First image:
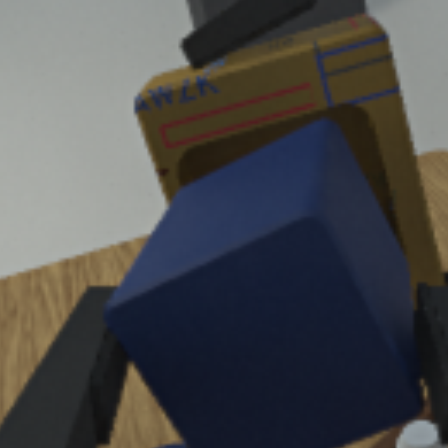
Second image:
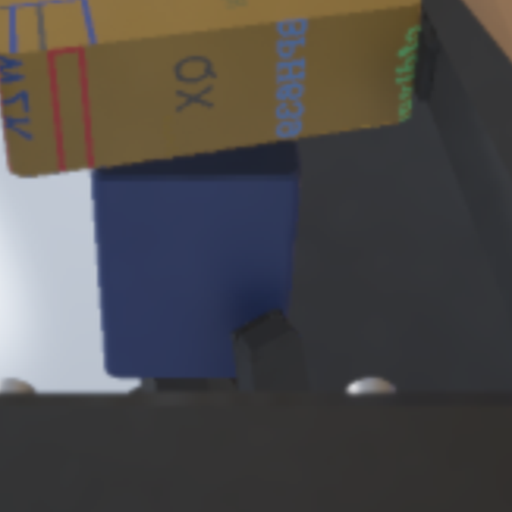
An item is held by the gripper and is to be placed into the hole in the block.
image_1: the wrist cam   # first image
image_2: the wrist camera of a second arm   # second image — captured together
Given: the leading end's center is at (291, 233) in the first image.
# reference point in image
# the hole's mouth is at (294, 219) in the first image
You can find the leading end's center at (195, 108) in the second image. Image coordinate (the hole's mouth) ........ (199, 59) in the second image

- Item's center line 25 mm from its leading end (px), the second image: (194, 186)
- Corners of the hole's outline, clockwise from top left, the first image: (169, 152), (367, 96), (413, 281), (229, 329)
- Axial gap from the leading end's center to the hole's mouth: 14 mm
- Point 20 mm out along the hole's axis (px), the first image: (296, 244)
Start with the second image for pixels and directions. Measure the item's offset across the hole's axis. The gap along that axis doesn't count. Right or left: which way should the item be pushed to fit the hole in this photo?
It should be pushed to the right.
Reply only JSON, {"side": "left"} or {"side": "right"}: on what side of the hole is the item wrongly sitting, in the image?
{"side": "left"}
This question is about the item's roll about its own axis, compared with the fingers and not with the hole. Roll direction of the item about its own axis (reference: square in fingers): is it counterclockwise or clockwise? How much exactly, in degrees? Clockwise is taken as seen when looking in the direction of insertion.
28° counterclockwise
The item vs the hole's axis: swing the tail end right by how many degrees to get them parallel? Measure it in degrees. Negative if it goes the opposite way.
+1
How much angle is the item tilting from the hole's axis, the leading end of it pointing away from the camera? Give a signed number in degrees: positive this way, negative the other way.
-5
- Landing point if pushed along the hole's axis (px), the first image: (290, 216)
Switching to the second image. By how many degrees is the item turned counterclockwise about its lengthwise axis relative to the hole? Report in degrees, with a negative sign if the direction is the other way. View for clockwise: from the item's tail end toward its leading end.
+12
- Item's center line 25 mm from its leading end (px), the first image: (283, 271)
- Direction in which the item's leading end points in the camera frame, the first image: [0.09, -0.39, 0.91]
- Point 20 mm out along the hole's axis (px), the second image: (200, 132)
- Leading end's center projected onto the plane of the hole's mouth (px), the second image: (194, 58)
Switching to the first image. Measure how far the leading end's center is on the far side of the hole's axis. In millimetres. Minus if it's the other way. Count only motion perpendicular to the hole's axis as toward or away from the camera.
-1
